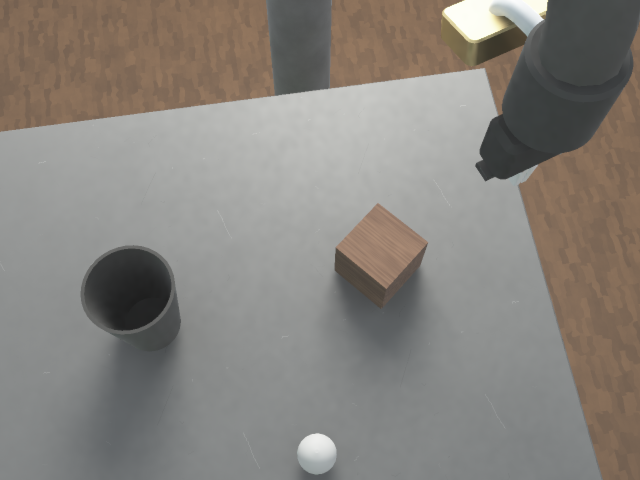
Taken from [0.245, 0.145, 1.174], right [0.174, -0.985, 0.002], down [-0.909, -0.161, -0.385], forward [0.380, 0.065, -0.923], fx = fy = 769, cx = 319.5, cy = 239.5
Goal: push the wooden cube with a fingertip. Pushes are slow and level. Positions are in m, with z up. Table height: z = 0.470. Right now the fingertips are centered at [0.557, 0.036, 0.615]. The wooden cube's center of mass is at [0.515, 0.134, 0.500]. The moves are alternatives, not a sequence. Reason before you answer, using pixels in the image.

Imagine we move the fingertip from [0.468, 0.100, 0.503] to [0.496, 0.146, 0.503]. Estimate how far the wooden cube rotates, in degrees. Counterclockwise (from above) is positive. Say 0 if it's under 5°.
Center of mass: [379, 256]
Path: [409, 308] to [364, 272]
Looking along the push, its line passes 0.022 m left of the center of mass.
Pushing on the left turns it clockwise.
Answer: -39

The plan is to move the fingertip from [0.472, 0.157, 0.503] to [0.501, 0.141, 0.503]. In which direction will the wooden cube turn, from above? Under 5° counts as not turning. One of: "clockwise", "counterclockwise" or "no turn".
Center of mass: [379, 256]
Path: [348, 294] to [369, 268]
The line of the push goes through the center of mass.
That leaves almost no lever to turn it.
Answer: no turn
